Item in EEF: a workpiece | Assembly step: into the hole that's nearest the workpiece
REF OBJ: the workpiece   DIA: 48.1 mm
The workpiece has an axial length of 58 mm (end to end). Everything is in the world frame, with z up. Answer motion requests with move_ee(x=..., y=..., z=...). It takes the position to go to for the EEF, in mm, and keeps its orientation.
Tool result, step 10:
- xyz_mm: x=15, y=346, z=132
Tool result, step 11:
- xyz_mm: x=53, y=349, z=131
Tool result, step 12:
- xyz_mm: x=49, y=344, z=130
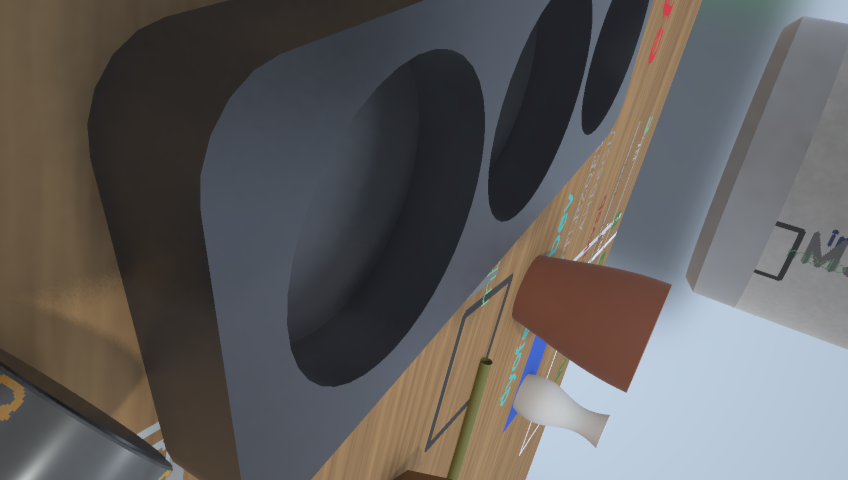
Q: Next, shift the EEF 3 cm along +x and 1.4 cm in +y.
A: move_ee(x=79, y=358, z=130)
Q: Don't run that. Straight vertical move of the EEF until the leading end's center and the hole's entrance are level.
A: move_ee(x=49, y=344, z=93)
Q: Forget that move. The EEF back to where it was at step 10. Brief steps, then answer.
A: Now at x=49, y=344, z=130
Move by x=-34, y=2, z=2
x: 49 - 34 = 15
y: 344 + 2 = 346
z: 130 + 2 = 132
Answer: move_ee(x=15, y=346, z=132)
